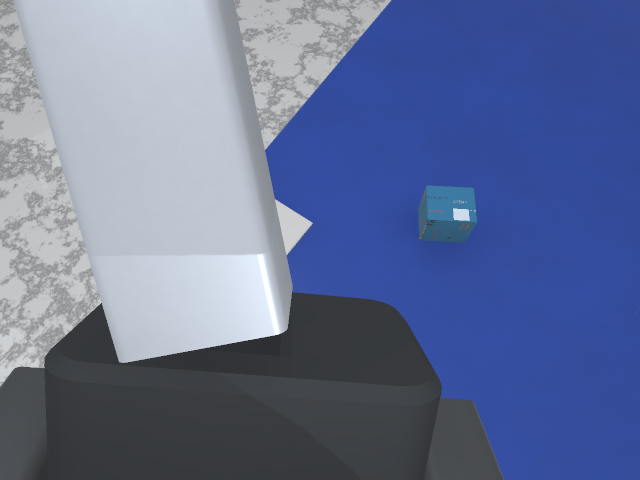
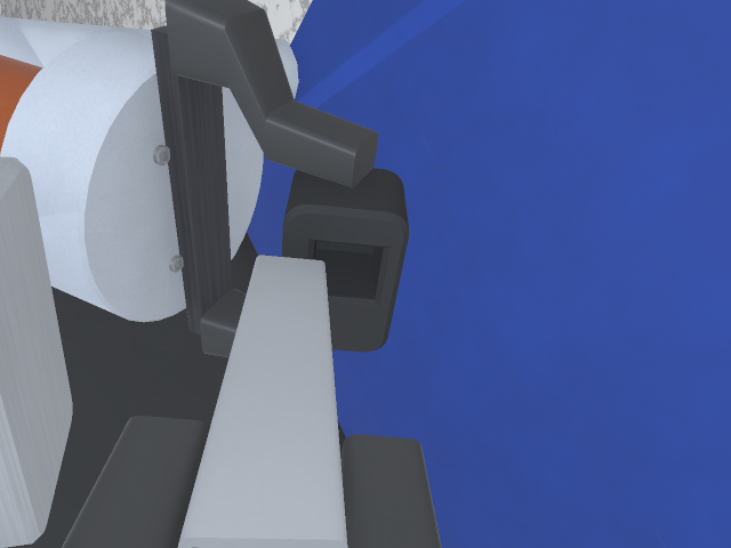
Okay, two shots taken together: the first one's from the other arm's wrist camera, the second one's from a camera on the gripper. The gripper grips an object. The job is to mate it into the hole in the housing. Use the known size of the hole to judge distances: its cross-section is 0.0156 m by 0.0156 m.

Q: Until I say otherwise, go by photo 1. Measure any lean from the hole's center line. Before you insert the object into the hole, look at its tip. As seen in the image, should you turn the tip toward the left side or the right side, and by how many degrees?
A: The left side, 16 degrees
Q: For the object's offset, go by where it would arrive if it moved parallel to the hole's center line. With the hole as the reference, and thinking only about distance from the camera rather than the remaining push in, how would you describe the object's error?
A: Closer to the camera than the target
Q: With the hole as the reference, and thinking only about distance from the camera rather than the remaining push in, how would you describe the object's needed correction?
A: Further from the camera
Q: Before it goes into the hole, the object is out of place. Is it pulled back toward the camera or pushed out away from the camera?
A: Pulled back
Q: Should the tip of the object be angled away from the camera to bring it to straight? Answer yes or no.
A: yes
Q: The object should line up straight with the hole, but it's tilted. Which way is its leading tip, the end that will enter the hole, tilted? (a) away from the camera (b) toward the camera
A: b
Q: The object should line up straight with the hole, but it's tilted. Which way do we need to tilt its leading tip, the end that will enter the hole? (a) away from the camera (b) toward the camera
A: a
